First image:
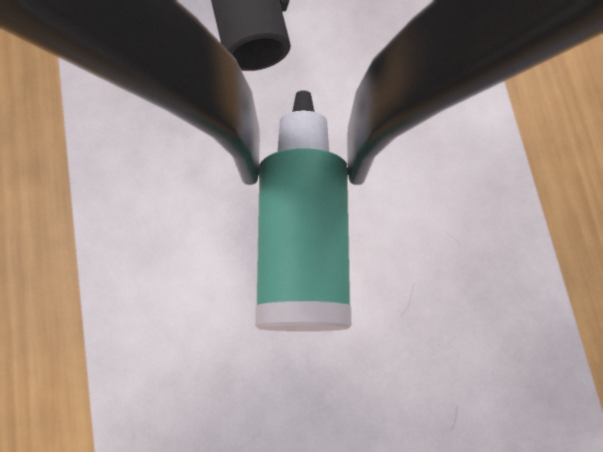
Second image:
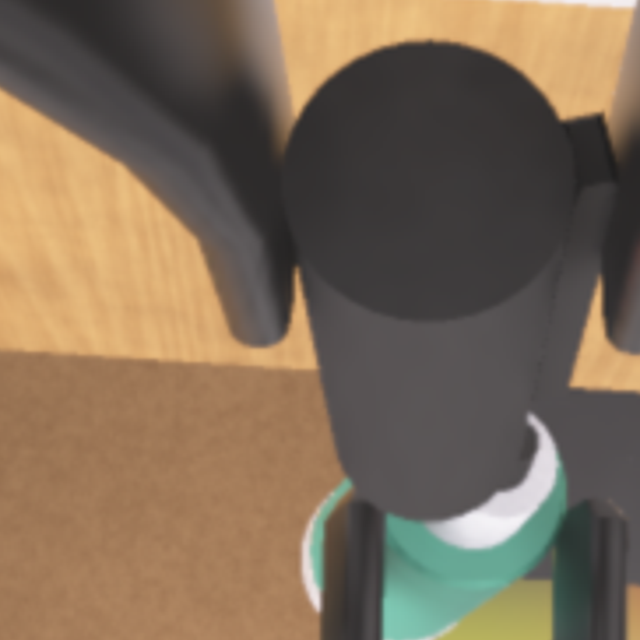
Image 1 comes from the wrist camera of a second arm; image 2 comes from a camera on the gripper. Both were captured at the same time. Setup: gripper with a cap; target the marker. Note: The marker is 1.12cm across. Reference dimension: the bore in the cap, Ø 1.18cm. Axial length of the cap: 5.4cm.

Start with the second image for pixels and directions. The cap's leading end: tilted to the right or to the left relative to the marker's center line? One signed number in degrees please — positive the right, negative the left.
13.7
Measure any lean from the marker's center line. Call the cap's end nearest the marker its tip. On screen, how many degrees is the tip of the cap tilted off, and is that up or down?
2.7°, up
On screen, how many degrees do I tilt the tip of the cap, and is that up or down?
2.7°, down
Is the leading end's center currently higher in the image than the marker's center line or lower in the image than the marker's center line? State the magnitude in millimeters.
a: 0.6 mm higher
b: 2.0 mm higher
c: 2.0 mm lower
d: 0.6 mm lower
c
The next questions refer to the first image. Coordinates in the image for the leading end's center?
(258, 54)
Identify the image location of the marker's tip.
(303, 94)
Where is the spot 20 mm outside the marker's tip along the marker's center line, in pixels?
(303, 12)
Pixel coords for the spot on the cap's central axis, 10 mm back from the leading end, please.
(248, 13)
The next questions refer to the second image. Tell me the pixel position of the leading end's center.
(428, 429)
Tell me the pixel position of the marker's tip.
(520, 440)
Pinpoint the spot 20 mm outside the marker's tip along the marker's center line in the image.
(598, 367)
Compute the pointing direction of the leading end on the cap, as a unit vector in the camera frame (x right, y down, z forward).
[0.00, 0.15, 0.99]
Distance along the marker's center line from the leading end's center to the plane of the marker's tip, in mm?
8.3 mm
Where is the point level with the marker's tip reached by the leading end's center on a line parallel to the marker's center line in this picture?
(404, 456)
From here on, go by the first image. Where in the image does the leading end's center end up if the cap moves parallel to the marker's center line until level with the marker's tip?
(257, 89)
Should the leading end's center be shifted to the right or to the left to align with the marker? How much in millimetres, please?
right, 9.8 mm
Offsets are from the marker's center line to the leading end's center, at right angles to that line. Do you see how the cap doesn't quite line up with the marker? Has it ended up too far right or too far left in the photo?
It's ended up too far left.
